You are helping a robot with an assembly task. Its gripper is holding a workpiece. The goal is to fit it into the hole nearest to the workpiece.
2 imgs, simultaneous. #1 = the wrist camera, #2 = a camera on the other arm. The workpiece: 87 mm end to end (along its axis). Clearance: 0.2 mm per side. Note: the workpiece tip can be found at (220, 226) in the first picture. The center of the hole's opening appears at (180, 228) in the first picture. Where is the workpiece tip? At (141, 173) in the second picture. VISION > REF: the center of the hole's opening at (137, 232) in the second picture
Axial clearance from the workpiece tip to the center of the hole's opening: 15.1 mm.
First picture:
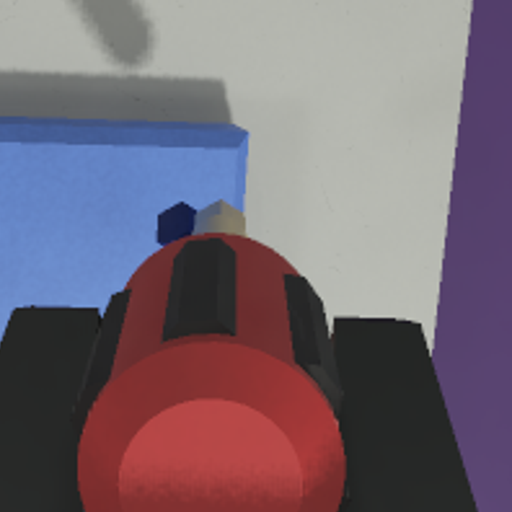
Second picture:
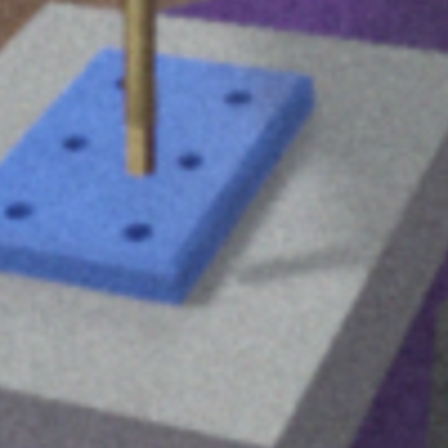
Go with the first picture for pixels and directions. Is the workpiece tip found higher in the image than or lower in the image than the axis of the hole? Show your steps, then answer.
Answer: Tip at (220, 226), hole at (180, 228)
Gap along the axis ≈ 15.1 mm
Pushed straight in, it lands at (188, 203)
Its miss has a component of 24.4 px up in the image
Scale that way ≈ 7.97 px/mm
Offset = 24.4 / 7.97 = 3.1 mm
Answer: Higher
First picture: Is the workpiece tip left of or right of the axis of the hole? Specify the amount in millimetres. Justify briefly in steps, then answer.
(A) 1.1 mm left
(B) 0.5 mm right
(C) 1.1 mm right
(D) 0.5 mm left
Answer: Tip at (220, 226), hole at (180, 228)
Gap along the axis ≈ 15.1 mm
Pushed straight in, it lands at (188, 203)
Its miss has a component of 8.4 px right
Scale that way ≈ 7.73 px/mm
Offset = 8.4 / 7.73 = 1.1 mm
Answer: C
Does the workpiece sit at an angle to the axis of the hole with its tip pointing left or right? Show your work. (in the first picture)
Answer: Tip at (220, 226)
50 mm back along its center line: (215, 339)
If it were straight, that would be at (366, 331)
The difference has a component of 144.4 px left
At about 10.84 px/mm, that's 144.4 / 10.84 = 13.3 mm
Its tail end leans asin(13.3 / 50) = 15° that way, so its tip points right
Answer: Right
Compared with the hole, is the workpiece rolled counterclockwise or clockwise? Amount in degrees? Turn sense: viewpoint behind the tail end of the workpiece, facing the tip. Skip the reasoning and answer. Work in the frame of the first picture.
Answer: Counterclockwise, 2°
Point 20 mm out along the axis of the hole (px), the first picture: (221, 261)
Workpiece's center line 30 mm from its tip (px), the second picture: (139, 20)
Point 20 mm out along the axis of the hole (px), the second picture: (126, 147)
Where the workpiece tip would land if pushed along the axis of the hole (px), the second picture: (150, 237)
